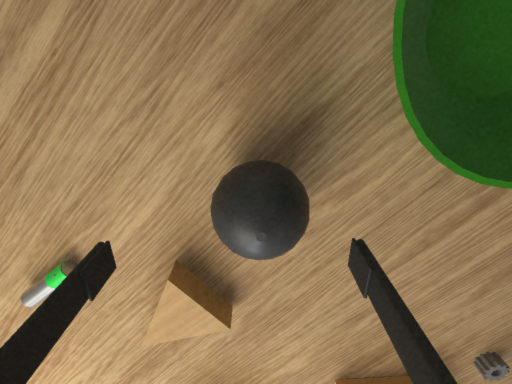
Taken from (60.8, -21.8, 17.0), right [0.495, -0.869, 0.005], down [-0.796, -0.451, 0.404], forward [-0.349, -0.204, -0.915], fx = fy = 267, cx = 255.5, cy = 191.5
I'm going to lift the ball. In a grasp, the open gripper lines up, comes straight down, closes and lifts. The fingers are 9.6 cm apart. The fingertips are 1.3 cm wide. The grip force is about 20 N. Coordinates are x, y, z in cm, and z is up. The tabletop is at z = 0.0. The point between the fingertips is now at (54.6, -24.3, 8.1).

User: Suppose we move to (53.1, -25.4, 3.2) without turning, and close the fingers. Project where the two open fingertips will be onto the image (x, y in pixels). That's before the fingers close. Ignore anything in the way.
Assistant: (163, 228) and (322, 227)

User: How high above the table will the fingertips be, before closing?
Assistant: 3.2 cm

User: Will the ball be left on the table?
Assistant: No.

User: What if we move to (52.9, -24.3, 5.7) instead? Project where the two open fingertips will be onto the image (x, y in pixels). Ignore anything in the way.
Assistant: (126, 248) and (314, 246)

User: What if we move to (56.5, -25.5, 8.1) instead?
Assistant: (160, 232) and (405, 230)
